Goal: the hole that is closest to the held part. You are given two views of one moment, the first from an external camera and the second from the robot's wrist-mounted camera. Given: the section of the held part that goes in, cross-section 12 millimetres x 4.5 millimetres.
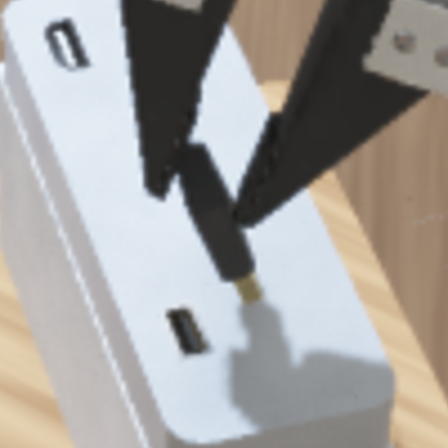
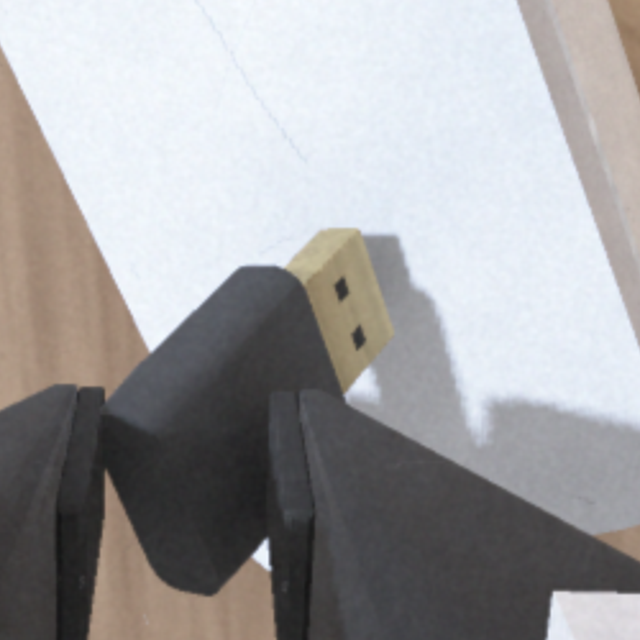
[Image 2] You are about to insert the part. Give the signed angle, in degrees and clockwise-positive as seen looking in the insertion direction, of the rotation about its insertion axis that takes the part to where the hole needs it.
-5°

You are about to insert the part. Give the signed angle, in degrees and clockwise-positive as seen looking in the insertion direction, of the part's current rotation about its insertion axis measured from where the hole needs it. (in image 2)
+5°

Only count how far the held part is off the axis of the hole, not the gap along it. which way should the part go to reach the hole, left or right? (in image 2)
left

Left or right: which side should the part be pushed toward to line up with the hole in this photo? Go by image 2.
left

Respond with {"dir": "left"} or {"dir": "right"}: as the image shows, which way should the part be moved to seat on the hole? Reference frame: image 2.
{"dir": "left"}

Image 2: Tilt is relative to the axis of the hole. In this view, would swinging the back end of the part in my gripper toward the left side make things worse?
Yes

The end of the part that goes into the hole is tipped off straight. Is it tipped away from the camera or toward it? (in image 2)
toward

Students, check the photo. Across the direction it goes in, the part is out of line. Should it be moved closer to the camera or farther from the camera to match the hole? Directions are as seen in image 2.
Farther

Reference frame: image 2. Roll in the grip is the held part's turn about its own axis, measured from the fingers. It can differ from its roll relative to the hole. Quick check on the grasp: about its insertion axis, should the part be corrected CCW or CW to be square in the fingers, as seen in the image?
CW

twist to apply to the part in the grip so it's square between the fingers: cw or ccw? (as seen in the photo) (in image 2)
cw
